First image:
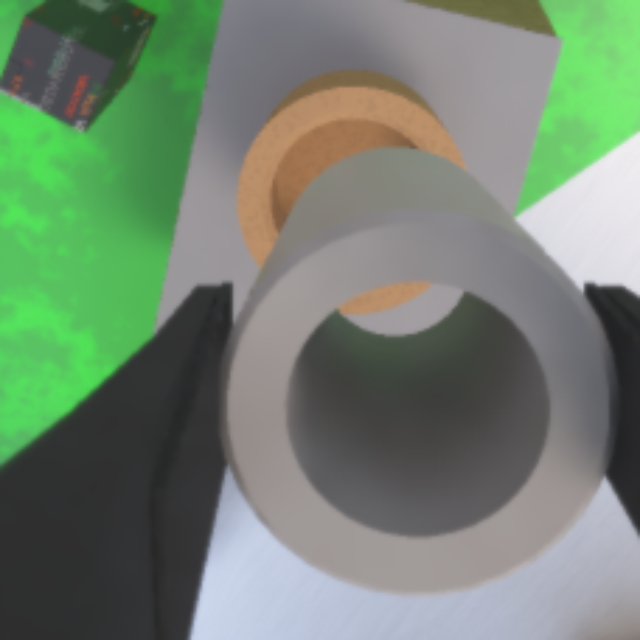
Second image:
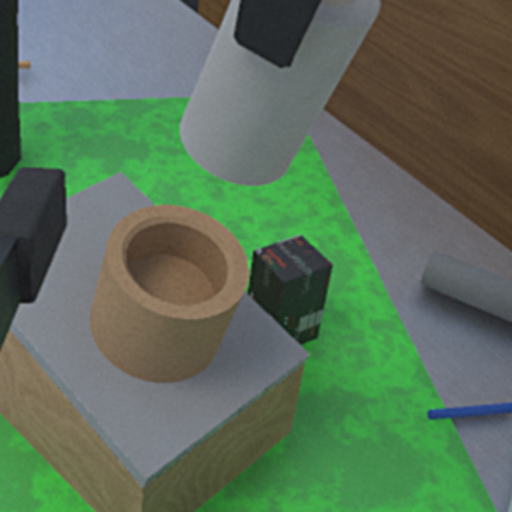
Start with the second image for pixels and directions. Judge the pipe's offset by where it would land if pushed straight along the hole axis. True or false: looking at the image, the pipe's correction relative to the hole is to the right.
False
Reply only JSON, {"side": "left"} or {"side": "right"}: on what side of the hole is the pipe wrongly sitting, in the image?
{"side": "right"}
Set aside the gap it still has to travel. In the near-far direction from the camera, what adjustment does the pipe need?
Move it farther from the camera.
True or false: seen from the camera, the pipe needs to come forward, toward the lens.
False
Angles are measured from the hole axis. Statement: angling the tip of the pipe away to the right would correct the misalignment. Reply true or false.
true
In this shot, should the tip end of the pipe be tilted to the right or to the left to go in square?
It should be tilted to the right.
